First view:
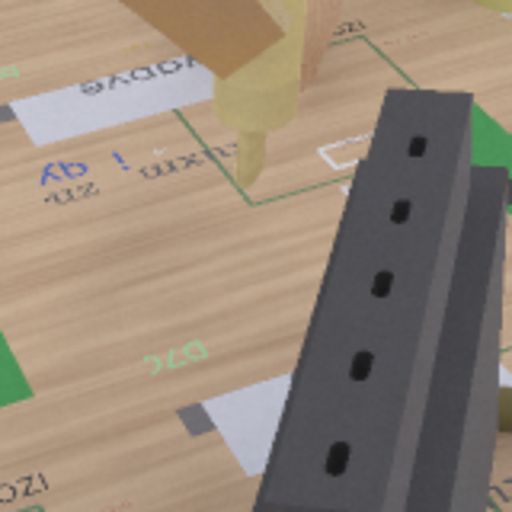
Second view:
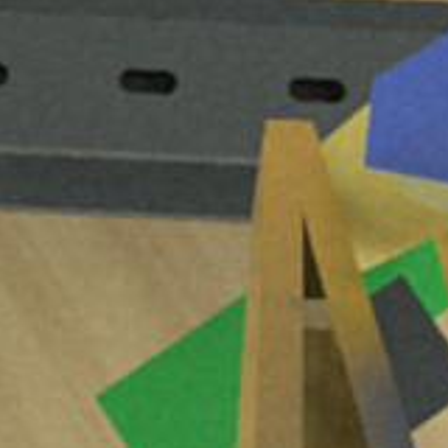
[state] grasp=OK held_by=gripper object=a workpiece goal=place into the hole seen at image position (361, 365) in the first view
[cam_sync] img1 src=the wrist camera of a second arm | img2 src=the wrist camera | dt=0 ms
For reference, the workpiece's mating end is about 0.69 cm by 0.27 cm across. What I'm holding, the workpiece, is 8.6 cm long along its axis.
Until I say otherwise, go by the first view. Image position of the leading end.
[249, 175]
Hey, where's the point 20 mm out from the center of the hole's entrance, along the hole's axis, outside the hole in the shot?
[359, 256]
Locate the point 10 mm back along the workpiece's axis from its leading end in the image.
[253, 116]
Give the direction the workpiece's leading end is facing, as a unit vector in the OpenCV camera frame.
[-0.06, 0.75, 0.66]
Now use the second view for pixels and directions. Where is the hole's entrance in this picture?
[317, 90]
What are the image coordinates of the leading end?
[314, 227]
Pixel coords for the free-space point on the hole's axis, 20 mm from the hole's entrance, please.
[352, 76]
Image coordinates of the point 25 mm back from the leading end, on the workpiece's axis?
[371, 191]
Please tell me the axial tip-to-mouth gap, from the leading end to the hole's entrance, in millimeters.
29 mm
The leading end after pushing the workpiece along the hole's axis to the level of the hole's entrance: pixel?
[267, 228]
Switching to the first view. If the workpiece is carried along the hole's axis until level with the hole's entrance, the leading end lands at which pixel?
[260, 332]
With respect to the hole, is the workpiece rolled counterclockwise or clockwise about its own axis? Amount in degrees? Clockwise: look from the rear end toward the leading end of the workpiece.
Clockwise, 8°
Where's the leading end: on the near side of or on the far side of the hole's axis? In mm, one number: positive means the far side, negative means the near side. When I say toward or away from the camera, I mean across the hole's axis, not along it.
9
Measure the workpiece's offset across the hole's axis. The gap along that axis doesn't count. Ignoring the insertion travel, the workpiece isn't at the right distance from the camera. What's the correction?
Bring it closer to the camera.
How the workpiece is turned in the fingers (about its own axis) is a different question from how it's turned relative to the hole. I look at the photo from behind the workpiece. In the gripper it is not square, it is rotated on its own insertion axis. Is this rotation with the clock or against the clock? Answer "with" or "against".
with
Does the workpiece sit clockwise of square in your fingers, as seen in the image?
Yes
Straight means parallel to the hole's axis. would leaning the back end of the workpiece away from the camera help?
yes
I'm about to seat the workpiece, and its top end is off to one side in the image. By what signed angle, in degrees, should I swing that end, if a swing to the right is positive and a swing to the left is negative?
-7°
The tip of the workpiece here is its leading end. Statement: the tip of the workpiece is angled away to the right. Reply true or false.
false
